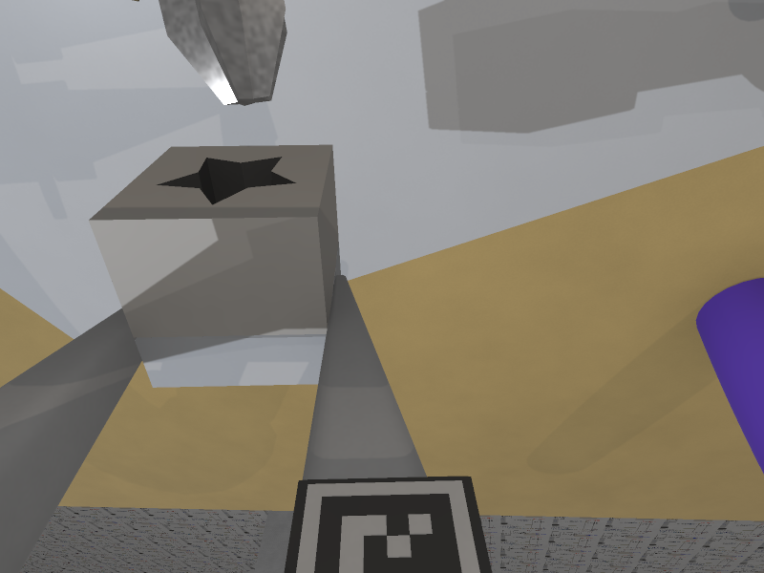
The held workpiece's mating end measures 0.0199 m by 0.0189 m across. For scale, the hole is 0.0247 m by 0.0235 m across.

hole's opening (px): [231, 175]
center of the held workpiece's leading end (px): [250, 101]
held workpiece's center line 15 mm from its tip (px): [228, 2]
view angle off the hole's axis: 70°
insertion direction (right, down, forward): [0.00, 0.83, 0.55]
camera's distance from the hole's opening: 9.3 cm
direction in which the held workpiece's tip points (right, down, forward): [0.16, 0.96, 0.25]
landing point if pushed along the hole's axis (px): [261, 176]
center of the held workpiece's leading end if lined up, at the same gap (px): [217, 100]
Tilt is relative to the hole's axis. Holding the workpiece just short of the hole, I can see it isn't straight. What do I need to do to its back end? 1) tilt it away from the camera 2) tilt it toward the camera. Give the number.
2
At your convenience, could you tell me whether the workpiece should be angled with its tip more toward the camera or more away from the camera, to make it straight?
Away
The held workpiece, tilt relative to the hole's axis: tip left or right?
right
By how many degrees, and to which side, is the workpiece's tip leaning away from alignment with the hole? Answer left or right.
3 degrees, right
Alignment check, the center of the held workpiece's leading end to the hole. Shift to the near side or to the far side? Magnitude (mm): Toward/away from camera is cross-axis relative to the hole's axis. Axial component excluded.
far side, 2 mm
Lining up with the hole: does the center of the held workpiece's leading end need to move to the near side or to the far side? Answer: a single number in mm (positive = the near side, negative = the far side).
-2
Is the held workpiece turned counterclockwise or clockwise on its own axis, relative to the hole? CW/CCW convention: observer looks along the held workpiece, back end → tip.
clockwise
